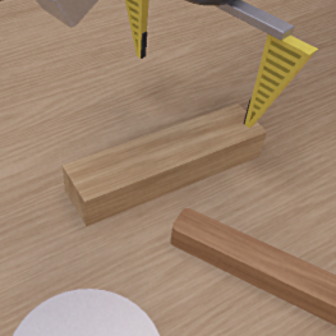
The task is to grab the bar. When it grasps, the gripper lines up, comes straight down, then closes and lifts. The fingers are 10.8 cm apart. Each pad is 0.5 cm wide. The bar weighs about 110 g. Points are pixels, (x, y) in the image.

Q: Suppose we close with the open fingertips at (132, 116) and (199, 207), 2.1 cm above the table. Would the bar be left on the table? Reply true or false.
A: false
